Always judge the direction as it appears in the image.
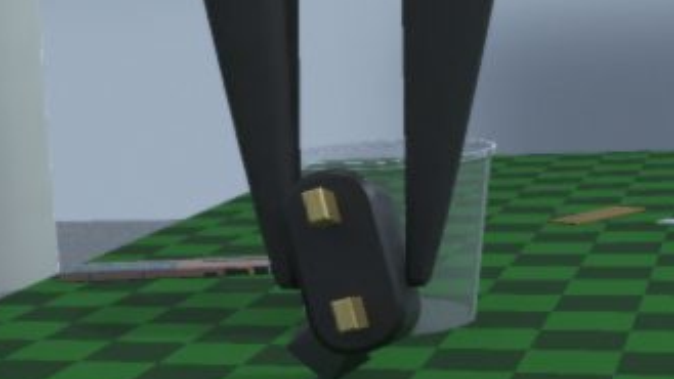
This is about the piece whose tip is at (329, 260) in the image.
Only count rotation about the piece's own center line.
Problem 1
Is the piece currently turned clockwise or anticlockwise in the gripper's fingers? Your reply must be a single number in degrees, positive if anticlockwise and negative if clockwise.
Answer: 14
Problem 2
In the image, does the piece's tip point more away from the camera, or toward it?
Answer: toward
